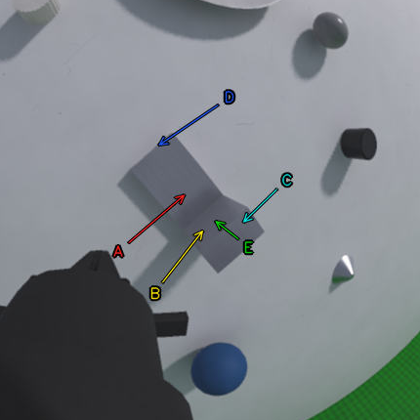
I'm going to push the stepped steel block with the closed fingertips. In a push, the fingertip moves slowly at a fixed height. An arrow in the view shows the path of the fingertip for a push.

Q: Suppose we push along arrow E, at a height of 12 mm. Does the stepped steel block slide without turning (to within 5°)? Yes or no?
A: Yes

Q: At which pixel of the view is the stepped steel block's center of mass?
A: (205, 213)

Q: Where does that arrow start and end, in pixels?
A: From (238, 238) to (216, 221)
